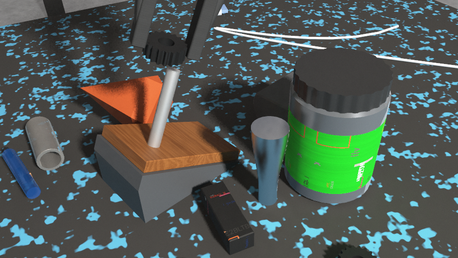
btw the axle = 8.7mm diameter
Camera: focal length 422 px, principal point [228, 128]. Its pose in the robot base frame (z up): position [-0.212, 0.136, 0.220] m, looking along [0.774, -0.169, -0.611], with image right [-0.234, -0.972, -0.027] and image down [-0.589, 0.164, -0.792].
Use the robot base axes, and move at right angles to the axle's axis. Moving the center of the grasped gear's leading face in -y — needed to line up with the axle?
yes

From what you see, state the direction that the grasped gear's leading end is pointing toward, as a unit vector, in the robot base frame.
[0.08, 0.28, -0.96]

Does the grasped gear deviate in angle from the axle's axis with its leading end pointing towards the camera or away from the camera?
away

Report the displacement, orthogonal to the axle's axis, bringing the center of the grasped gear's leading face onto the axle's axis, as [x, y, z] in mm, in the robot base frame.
[25.5, -11.2, -10.7]

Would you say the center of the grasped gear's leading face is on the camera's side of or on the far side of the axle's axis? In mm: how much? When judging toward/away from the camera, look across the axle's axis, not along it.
Can't tell exactly from this view: probably between 36.0 mm to the camera's side and 24.0 mm to the camera's side. A closer look or another angle would help.

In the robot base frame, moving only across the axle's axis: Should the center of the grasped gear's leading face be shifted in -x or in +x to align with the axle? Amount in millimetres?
25.5 mm +x

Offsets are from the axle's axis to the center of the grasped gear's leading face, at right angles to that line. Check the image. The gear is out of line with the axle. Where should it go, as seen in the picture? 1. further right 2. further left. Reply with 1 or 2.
1

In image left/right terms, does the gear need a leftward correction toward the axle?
No

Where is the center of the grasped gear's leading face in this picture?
[163, 54]

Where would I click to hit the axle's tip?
[173, 69]

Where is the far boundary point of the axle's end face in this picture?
[174, 67]

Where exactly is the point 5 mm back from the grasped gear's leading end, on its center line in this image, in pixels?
[165, 47]

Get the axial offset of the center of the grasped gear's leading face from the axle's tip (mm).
13.1

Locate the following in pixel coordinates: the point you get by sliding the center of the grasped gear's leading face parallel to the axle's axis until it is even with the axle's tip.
[158, 77]

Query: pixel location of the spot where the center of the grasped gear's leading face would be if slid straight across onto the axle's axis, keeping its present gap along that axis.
[179, 49]

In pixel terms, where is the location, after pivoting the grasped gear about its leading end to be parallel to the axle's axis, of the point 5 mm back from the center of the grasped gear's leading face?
[165, 46]

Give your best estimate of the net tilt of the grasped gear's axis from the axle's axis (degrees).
18.0

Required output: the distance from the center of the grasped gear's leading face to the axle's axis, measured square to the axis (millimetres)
29.8
